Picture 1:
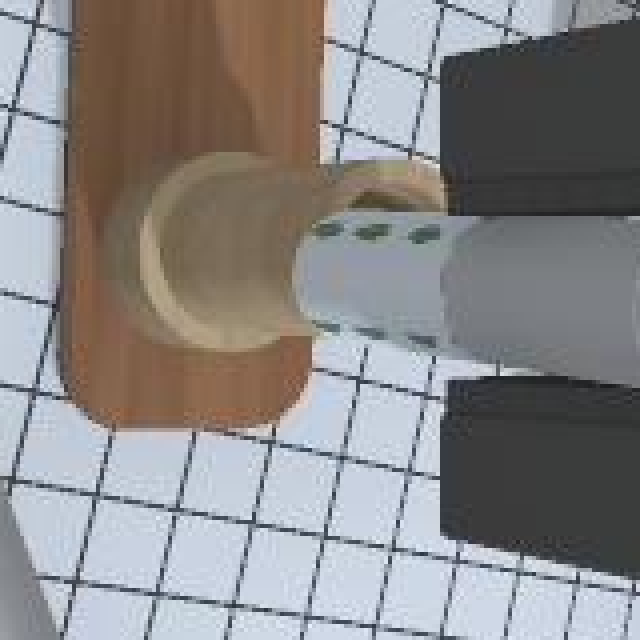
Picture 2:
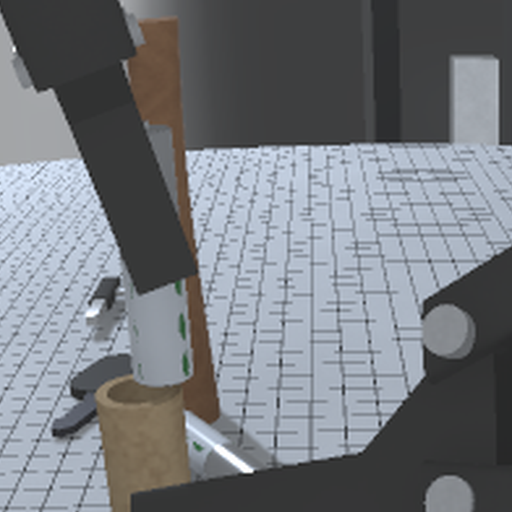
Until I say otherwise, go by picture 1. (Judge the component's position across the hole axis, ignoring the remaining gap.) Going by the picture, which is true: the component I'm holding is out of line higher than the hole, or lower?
lower

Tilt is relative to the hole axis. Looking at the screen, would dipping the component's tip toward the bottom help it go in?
Yes

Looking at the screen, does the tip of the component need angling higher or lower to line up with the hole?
Lower

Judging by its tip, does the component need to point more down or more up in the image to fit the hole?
down

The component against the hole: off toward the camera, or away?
toward the camera

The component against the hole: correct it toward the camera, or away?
away
